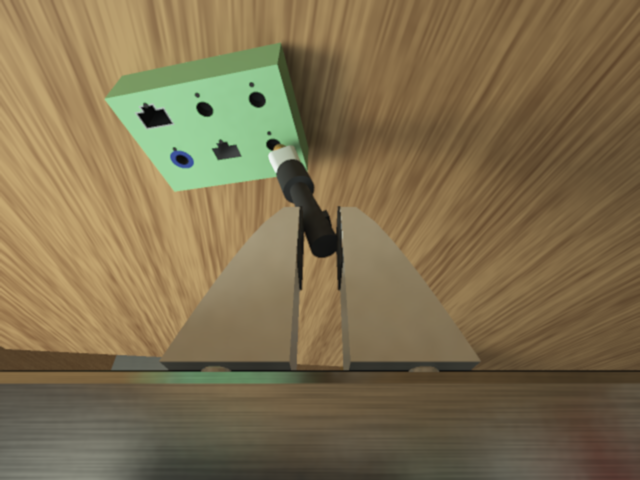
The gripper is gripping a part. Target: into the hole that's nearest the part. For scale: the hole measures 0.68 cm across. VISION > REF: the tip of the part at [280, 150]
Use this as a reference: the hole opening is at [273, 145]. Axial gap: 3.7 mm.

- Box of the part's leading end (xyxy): [273, 143, 287, 156]
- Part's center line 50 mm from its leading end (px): [311, 216]
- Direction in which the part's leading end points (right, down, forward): [-0.29, -0.63, 0.72]
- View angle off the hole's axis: 37°
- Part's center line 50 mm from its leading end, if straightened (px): [269, 241]
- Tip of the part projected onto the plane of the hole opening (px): [280, 145]
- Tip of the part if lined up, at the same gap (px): [272, 150]

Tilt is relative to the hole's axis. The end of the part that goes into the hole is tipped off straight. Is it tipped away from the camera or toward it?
away

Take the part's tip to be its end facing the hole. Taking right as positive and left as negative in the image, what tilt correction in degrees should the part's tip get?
14°

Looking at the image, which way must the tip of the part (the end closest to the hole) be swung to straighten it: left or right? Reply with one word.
right
